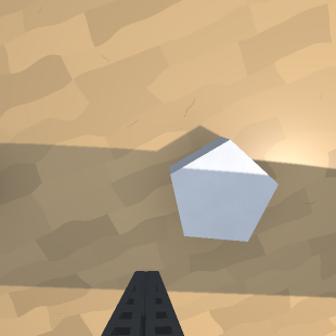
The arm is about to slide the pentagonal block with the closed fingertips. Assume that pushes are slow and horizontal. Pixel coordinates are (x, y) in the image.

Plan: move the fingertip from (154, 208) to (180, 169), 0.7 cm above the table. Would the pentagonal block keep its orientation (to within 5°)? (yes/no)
no
